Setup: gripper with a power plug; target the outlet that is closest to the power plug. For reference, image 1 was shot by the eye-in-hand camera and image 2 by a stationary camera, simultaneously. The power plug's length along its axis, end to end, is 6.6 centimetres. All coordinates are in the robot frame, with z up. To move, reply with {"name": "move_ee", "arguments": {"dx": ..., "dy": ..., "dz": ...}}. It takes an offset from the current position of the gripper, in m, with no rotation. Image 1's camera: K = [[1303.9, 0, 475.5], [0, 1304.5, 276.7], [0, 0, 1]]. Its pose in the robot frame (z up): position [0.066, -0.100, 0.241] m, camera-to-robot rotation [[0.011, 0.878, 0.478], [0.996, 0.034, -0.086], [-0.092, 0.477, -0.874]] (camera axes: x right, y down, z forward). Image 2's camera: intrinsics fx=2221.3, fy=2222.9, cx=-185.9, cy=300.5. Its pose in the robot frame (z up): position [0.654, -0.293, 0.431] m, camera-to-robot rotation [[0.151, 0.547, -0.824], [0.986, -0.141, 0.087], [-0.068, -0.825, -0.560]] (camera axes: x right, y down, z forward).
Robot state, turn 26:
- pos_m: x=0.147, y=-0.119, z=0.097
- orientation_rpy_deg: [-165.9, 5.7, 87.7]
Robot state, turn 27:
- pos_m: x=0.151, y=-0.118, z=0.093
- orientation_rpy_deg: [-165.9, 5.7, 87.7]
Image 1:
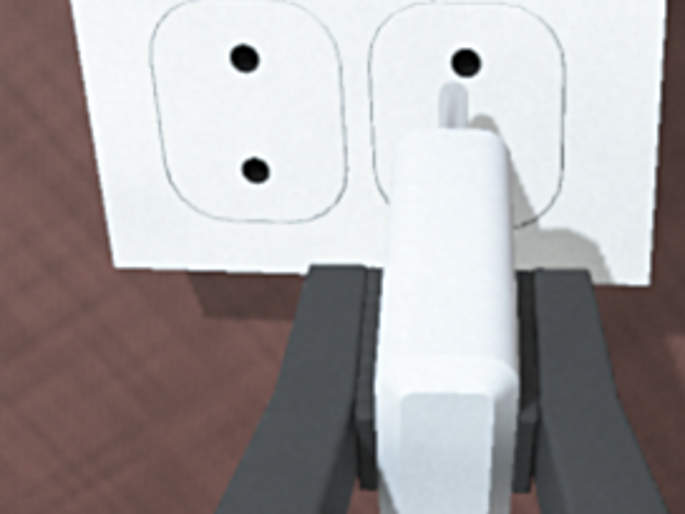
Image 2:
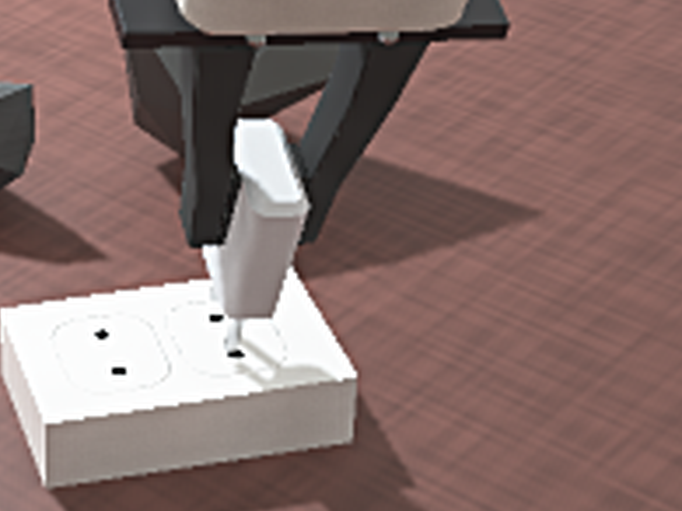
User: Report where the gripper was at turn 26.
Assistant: x=0.147, y=-0.119, z=0.097
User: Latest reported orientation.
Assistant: [-165.9, 5.7, 87.7]
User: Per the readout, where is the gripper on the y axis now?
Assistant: -0.118
